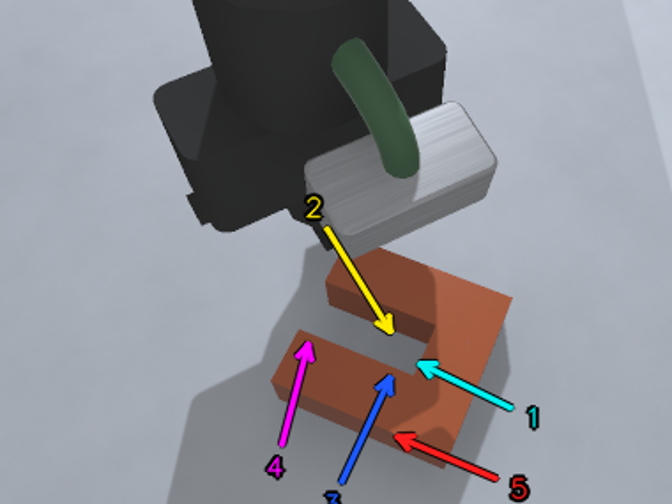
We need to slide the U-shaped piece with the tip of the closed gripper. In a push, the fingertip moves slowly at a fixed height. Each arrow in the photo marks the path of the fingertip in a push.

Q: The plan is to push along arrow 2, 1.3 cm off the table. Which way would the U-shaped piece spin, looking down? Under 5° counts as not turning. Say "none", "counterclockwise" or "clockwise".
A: clockwise
